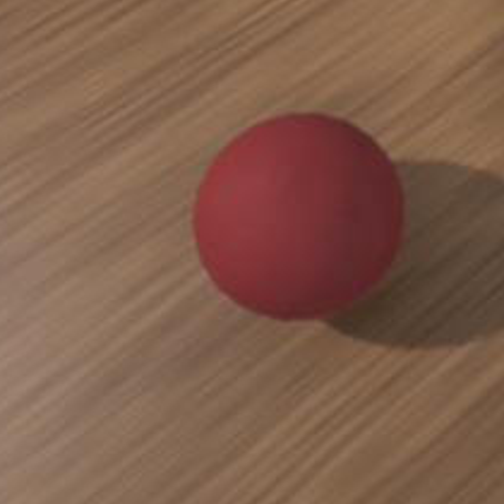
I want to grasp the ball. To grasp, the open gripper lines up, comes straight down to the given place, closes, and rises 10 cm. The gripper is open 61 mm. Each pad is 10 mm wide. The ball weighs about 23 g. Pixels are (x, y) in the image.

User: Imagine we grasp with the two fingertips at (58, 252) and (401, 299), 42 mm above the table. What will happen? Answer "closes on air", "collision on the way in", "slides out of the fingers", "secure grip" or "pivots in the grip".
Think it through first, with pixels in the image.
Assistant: Way in: clear.
Between the pads: nothing. They close 6 mm short of it.
Answer: closes on air
